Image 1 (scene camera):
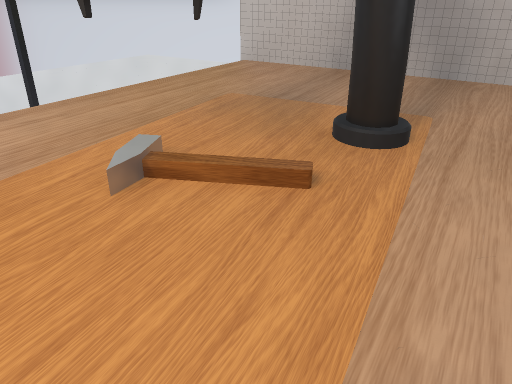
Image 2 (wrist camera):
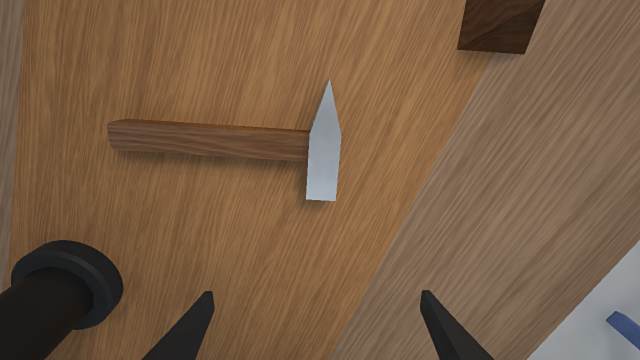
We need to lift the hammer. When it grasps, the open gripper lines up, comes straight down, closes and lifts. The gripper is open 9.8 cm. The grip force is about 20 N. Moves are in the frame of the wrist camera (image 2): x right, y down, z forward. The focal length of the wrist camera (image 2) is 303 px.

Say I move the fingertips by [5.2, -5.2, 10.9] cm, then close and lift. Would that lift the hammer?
No.

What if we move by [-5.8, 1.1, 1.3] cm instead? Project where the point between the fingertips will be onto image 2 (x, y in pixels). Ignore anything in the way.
[204, 311]

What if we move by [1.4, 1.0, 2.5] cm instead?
[343, 299]

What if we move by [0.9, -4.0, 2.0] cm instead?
[334, 210]

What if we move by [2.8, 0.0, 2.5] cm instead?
[369, 281]

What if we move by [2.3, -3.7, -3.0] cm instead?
[378, 231]

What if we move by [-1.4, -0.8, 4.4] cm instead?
[295, 257]

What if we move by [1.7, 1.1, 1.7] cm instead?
[349, 307]

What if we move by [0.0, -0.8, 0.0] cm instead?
[317, 283]
